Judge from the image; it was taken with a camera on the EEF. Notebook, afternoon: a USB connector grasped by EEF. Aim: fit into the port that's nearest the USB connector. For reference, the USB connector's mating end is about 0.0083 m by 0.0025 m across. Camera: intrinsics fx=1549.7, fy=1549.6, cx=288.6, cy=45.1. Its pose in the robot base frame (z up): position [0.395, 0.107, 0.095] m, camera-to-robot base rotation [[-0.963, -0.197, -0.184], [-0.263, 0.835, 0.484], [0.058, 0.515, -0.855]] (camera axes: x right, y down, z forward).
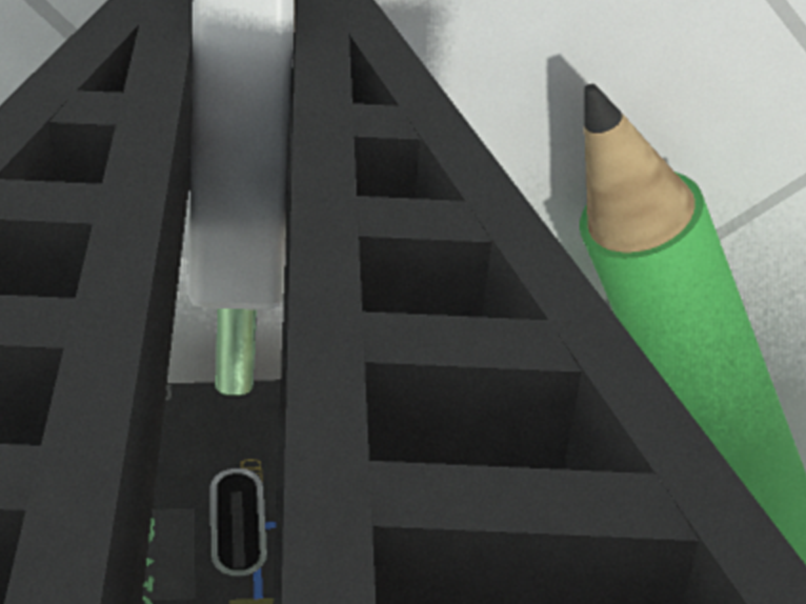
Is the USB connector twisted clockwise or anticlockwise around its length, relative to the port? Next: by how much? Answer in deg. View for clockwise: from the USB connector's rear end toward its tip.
clockwise, 4.0 degrees
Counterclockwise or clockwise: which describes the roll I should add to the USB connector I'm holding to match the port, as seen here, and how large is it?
Counterclockwise, 4.0°.
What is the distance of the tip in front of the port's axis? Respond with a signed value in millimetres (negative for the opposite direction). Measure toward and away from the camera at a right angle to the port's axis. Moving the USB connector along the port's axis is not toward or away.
-5.5
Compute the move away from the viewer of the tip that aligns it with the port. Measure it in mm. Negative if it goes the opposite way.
-5.5
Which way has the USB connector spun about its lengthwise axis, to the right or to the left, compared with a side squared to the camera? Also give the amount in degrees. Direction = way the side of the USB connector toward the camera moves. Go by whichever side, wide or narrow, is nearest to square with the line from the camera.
left, 1.6 degrees
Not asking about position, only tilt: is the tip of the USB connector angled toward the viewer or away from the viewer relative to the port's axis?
toward
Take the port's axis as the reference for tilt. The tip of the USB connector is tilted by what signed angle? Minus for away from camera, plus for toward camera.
+15.2°
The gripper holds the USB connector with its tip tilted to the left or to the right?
The tip is tilted to the left.
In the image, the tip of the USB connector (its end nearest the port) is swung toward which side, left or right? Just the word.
left
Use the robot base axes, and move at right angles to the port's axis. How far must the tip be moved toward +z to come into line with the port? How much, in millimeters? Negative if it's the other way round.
+5.5
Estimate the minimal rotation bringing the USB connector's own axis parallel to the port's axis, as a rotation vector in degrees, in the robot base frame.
[-15, -4, 2]
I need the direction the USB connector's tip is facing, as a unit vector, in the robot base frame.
[-0.21, 0.94, 0.26]
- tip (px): (235, 368)
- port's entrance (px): (237, 520)
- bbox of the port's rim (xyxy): [215, 473, 260, 571]
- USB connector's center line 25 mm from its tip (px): (244, 17)
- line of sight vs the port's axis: 42.0 degrees
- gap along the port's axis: 8.9 mm
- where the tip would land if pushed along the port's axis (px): (237, 461)
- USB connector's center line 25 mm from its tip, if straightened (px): (231, 59)
